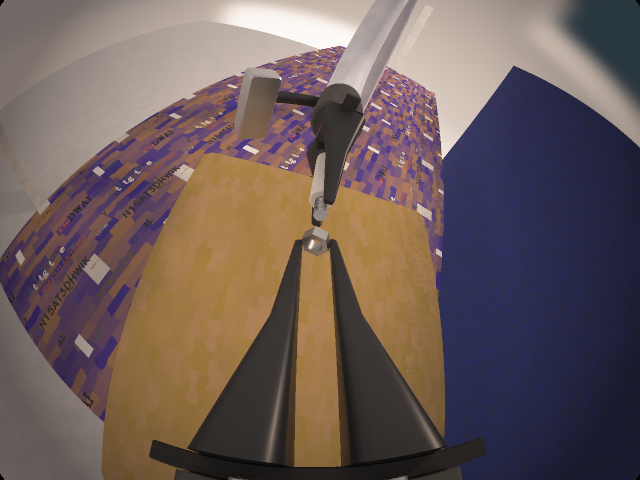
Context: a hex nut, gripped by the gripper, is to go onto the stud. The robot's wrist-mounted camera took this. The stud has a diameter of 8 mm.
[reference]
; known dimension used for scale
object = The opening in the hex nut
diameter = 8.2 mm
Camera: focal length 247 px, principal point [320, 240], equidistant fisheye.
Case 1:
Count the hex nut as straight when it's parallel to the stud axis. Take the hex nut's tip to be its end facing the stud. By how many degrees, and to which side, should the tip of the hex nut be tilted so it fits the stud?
11° to the left
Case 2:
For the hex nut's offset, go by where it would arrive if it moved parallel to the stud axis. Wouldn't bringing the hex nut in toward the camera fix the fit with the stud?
Yes
